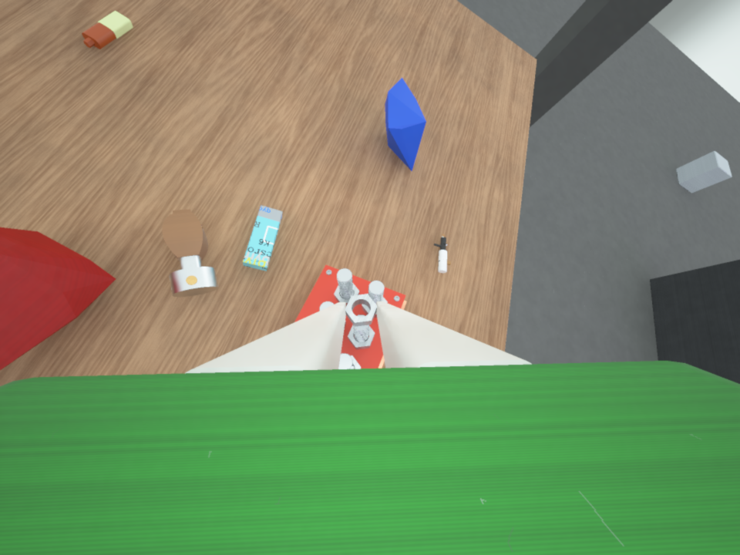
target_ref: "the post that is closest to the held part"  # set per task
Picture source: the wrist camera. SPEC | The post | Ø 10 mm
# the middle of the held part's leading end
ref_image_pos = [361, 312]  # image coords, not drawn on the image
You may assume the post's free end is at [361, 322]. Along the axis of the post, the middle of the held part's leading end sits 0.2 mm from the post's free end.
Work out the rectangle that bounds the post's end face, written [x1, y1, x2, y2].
[352, 314, 369, 330]
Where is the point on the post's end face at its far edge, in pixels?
[360, 314]
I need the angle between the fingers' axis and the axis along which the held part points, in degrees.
33 degrees
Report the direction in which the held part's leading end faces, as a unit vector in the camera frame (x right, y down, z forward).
[-0.02, 0.43, 0.90]
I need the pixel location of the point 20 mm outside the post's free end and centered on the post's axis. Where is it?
[360, 311]
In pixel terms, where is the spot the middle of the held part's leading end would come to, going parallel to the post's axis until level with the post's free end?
[361, 312]
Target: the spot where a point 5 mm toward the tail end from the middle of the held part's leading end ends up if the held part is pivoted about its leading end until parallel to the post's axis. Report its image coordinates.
[361, 309]
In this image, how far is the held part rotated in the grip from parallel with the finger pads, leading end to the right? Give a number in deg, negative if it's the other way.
0
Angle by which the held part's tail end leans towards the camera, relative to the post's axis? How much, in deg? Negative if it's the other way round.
0
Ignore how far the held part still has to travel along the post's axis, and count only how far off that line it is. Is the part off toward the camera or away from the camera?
away from the camera
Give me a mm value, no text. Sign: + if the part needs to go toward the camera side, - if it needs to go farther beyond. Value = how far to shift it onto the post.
5.9
